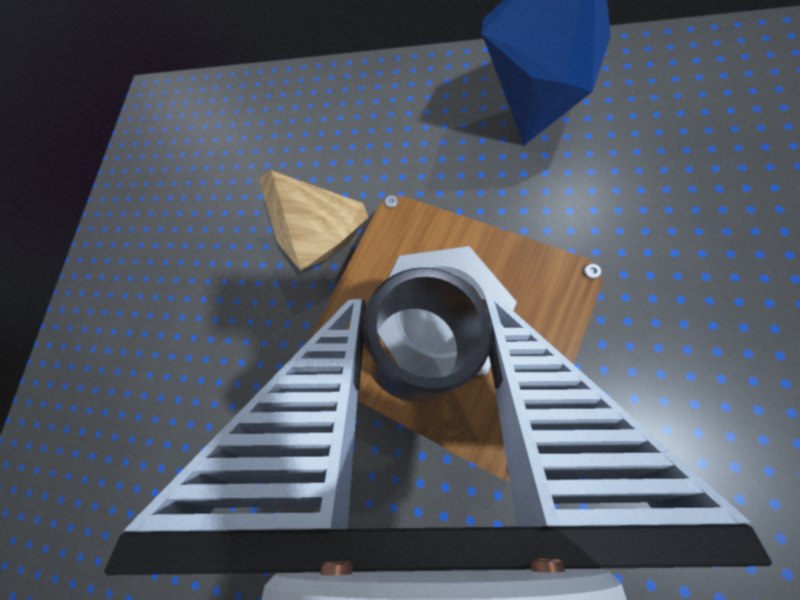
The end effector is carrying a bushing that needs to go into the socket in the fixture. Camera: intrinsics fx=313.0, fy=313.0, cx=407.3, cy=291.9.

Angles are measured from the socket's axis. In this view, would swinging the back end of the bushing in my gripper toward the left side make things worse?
No

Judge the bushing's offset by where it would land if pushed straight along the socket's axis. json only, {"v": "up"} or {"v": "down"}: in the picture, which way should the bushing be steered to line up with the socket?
{"v": "up"}

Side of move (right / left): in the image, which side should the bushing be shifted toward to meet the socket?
Right

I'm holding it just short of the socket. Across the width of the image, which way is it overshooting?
To the left.

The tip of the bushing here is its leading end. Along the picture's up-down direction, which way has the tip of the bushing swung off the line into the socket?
Downward
